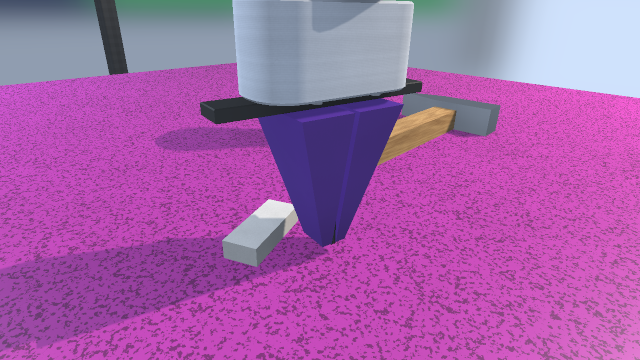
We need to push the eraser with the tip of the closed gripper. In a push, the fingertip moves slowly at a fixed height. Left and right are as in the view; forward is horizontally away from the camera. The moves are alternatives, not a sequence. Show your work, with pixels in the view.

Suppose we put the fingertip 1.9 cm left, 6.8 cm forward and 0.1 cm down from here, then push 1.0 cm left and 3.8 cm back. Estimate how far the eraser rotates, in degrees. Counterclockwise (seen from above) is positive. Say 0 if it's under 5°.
Center of mass: (263, 229)
Path: (296, 186) to (278, 212)
The line of the push goes through the center of mass.
That leaves almost no lever to turn it.
Answer: 0

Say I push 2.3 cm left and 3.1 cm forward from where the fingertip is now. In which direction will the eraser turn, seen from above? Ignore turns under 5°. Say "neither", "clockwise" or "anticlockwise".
Center of mass: (263, 229)
Path: (323, 236) to (288, 209)
Looking along the push, its line passes 2.4 cm right of the center of mass.
Pushing on the right turns it counterclockwise.
Answer: anticlockwise
